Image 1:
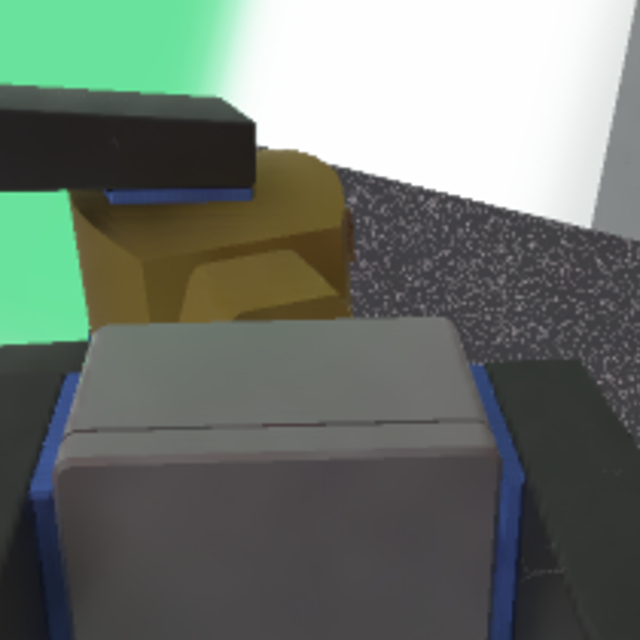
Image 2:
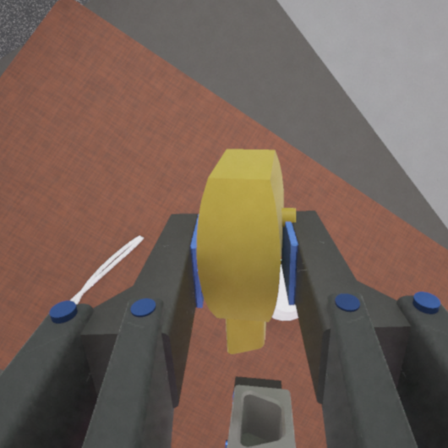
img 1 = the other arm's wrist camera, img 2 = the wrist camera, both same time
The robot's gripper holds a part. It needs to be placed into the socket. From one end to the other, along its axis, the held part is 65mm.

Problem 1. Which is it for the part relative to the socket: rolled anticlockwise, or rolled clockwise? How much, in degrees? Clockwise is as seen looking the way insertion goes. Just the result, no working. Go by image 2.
Clockwise, 3°

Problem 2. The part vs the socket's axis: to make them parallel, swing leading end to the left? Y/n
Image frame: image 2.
Yes

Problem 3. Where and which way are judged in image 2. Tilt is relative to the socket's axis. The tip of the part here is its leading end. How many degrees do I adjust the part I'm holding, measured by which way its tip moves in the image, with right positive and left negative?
-3°

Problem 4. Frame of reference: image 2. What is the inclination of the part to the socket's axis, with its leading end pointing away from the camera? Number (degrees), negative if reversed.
16

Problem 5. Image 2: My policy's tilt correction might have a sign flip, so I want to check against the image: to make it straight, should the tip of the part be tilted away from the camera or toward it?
The tip should be tilted toward the camera.

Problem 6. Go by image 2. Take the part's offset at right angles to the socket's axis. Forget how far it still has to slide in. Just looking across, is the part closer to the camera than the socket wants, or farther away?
farther away

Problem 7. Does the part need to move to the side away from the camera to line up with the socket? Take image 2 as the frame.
No

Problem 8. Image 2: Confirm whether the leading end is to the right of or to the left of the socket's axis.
Left
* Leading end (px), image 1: (290, 349)
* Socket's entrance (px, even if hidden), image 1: (277, 430)
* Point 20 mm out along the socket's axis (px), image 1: (275, 340)
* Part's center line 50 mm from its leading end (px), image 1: (195, 235)
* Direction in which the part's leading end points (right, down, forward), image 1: [0.31, 0.34, -0.89]
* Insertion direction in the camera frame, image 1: [0.03, 0.42, -0.91]
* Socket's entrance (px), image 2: (262, 417)
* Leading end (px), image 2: (248, 331)
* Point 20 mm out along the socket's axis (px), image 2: (265, 367)
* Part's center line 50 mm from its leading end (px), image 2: (246, 207)
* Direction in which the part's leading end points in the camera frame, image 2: [0.02, 0.92, 0.40]
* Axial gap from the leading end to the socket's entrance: 32.2 mm
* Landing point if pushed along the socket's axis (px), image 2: (243, 411)
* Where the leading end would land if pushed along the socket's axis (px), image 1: (297, 493)
